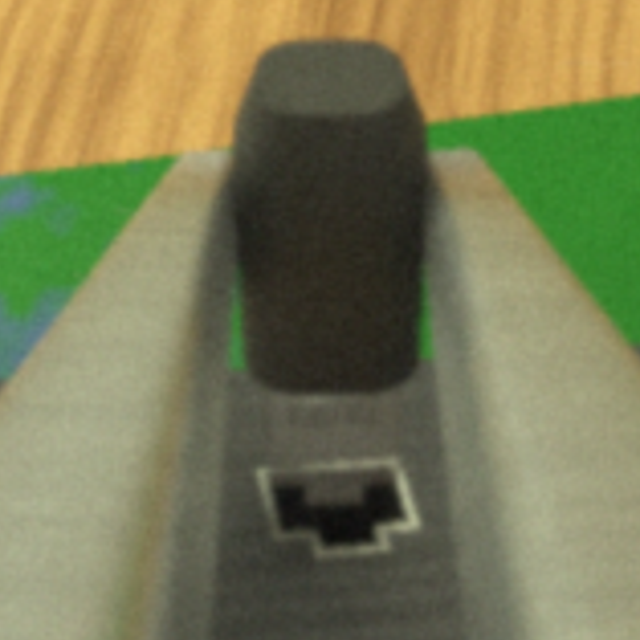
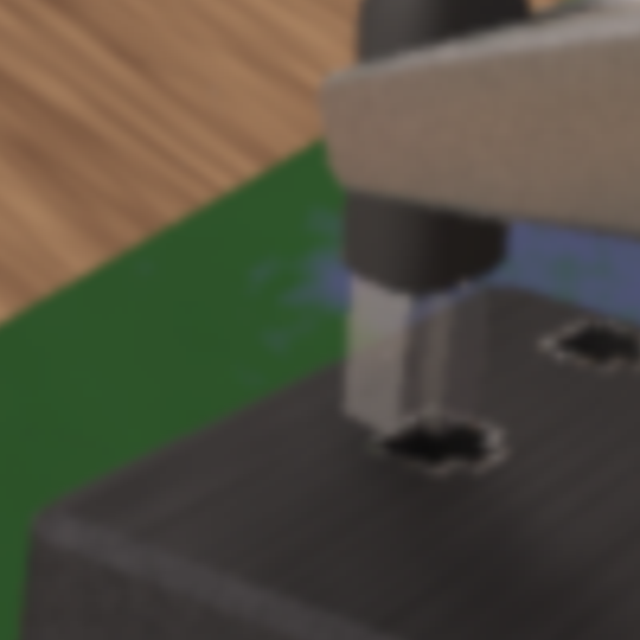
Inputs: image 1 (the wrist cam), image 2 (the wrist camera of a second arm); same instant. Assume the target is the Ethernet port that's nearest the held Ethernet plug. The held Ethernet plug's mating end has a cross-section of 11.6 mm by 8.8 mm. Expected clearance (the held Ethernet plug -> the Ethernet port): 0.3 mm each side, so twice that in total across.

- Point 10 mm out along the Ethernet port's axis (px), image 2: (450, 340)
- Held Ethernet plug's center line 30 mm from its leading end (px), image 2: (437, 108)
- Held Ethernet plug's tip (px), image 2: (411, 406)

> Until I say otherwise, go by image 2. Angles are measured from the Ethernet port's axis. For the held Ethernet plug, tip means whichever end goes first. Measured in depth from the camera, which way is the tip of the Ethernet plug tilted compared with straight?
Away from the camera

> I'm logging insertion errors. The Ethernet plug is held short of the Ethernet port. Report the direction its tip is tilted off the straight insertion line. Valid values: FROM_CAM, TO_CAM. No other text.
FROM_CAM
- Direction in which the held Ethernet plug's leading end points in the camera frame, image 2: [-0.10, 0.90, 0.43]
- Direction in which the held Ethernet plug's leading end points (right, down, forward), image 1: [-0.06, 0.82, 0.56]

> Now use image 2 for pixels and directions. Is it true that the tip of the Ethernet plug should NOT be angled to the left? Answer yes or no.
no

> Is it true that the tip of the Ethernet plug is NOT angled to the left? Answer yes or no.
yes

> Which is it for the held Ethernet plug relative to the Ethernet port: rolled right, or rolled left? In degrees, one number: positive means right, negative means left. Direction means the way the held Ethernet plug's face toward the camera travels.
-12

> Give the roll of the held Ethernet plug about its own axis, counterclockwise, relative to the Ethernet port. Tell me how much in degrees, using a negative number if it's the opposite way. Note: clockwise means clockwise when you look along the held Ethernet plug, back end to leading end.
-12
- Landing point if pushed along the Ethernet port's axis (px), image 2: (407, 431)
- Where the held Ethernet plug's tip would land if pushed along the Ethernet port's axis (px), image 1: (330, 476)
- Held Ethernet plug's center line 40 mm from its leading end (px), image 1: (329, 127)
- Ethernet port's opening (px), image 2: (434, 439)
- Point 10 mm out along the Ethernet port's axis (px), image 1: (352, 426)
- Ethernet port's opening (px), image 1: (337, 498)
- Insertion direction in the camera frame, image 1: [-0.20, 0.83, 0.52]
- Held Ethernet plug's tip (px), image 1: (333, 458)

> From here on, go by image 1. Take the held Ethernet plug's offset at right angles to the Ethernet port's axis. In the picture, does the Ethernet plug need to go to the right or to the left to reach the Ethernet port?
It needs to go to the right.

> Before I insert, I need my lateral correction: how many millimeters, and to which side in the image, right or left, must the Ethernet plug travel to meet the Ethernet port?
1.1 mm, right
